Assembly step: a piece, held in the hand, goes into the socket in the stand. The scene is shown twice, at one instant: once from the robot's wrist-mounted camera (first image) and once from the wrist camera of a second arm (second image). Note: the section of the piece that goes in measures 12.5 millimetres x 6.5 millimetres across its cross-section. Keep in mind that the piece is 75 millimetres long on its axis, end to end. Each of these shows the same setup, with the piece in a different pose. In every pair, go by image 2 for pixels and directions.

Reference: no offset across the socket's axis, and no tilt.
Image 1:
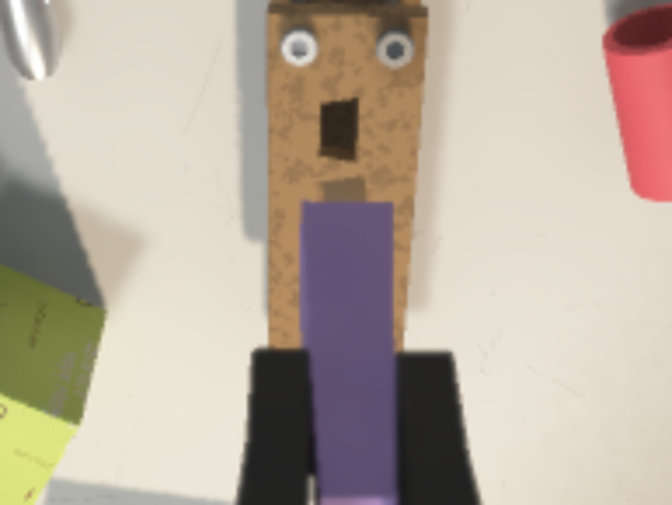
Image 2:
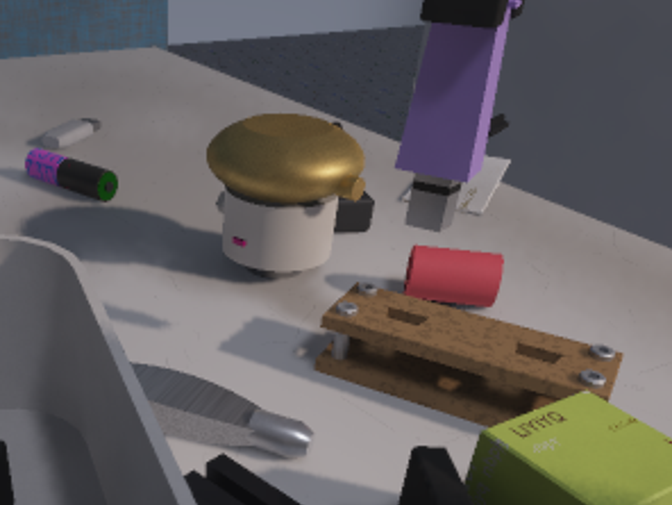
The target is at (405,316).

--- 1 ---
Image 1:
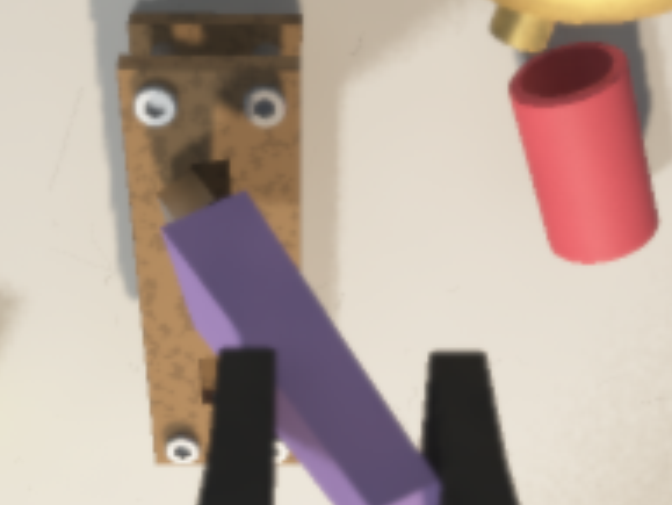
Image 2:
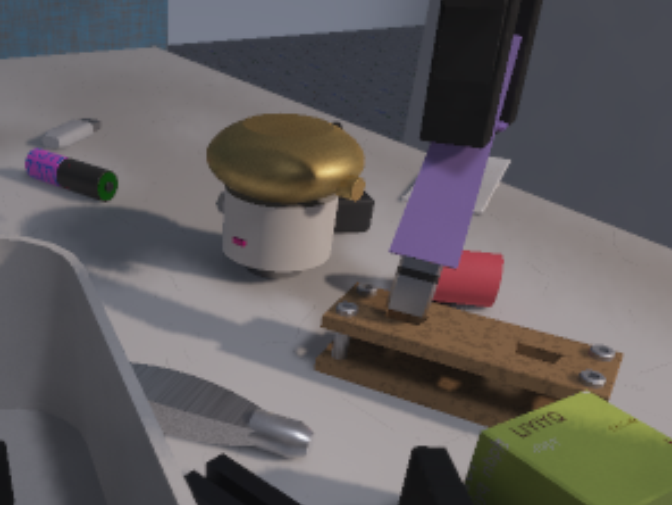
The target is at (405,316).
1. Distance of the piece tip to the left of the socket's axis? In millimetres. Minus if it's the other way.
0.3
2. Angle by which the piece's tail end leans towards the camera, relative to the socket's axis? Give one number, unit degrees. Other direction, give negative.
-24
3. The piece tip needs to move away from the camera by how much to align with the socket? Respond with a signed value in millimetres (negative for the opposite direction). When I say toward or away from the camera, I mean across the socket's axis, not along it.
4.1
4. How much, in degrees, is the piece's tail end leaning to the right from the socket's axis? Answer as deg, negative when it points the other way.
6
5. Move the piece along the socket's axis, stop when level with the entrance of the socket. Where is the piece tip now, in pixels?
(402,322)

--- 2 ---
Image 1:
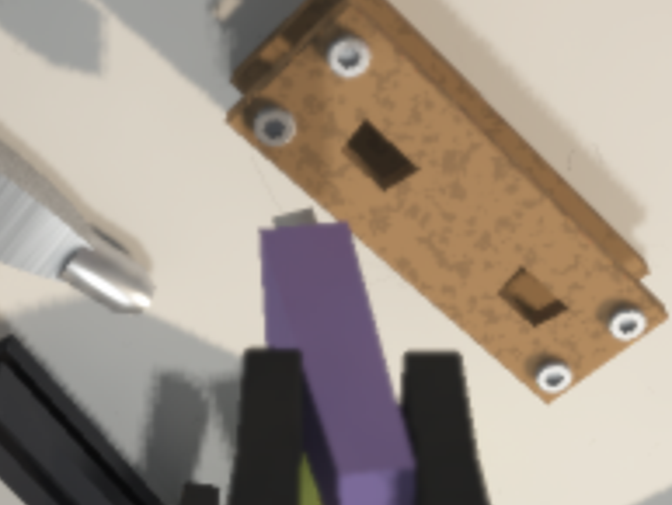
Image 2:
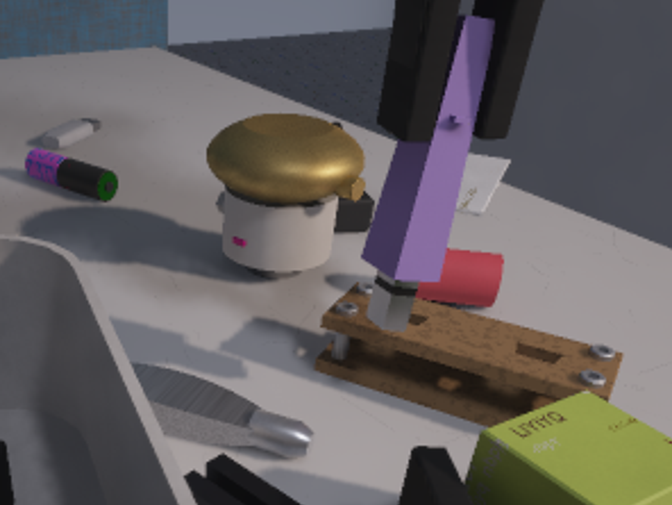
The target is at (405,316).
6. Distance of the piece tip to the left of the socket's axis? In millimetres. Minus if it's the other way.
5.5
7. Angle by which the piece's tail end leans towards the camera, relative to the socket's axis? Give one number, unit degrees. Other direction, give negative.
-10
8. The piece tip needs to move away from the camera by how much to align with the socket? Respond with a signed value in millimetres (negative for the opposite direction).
17.6
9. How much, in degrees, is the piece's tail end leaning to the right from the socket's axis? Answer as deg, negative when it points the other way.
3
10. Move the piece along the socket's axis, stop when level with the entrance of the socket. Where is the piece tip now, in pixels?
(380,341)

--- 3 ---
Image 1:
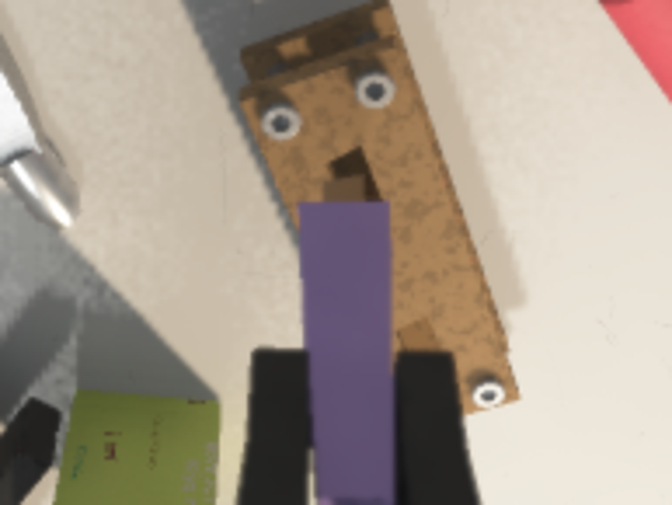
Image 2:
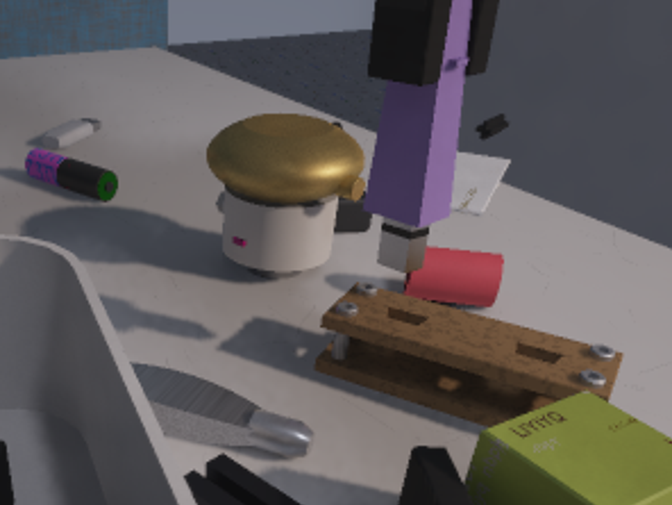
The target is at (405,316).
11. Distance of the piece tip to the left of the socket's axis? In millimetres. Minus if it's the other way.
5.2
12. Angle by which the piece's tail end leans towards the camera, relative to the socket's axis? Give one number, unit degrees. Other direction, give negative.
-1
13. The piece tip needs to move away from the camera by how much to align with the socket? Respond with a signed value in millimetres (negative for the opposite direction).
-0.3
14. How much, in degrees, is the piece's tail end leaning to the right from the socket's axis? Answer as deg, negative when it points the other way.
-3
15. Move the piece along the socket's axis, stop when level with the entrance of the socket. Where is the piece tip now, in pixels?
(387,313)

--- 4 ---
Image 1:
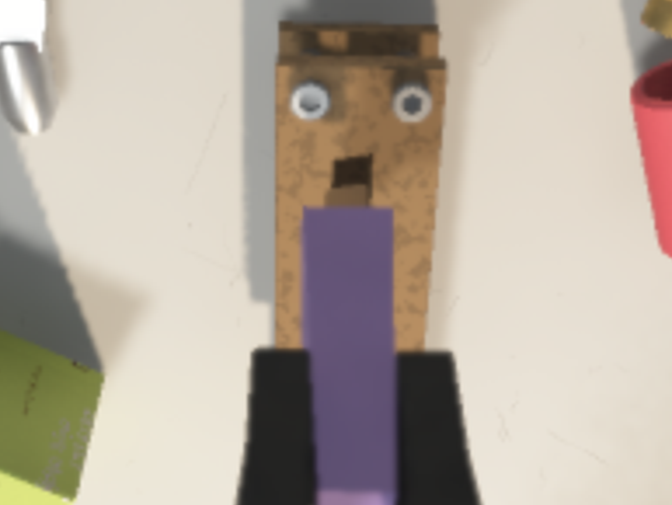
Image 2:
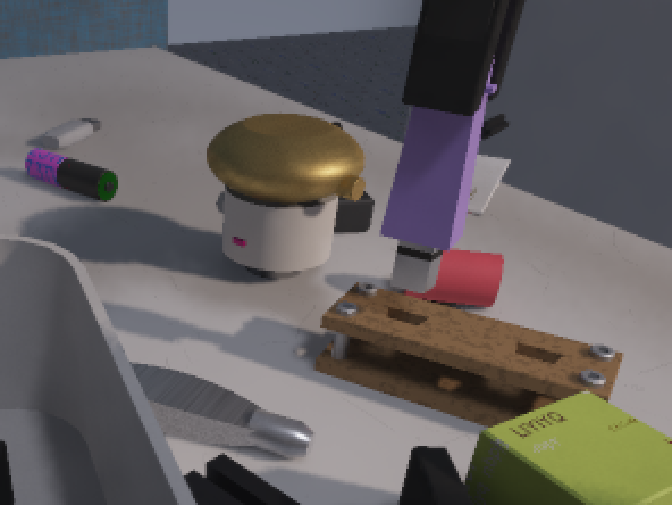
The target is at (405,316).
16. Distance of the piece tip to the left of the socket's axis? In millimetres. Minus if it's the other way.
0.5
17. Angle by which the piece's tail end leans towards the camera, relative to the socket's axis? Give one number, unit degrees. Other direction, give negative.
0
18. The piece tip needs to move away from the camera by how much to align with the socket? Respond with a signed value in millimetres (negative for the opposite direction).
1.4
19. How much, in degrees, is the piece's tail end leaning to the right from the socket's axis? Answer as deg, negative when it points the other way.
0
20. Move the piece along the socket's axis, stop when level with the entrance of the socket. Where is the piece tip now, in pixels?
(402,318)

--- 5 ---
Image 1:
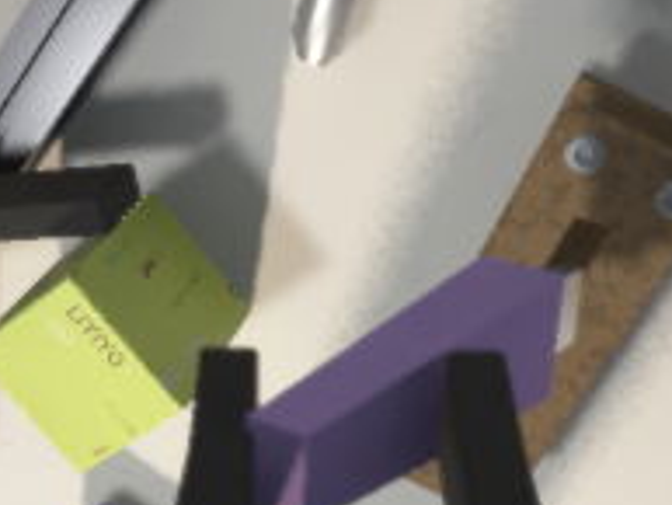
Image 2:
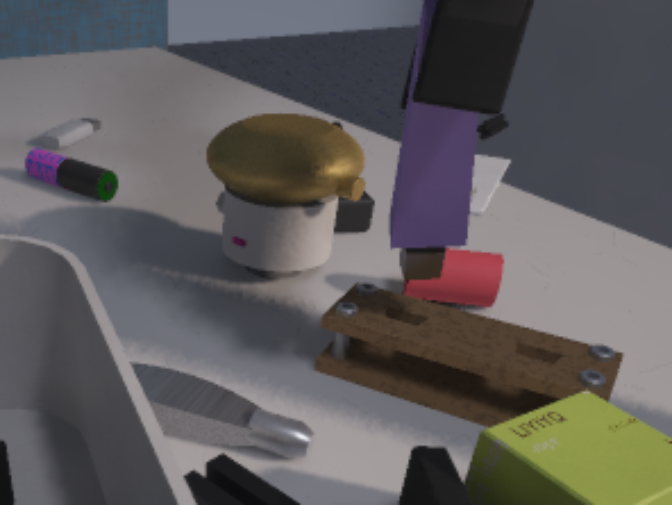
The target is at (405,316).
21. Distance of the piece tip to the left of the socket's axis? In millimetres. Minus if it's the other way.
-1.8
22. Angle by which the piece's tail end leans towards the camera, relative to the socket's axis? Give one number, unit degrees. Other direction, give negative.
22
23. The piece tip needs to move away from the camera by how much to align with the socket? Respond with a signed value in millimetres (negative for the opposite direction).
1.0
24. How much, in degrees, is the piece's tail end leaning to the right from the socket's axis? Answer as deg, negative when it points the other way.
-4
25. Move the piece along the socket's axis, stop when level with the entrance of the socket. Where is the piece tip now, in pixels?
(410,319)
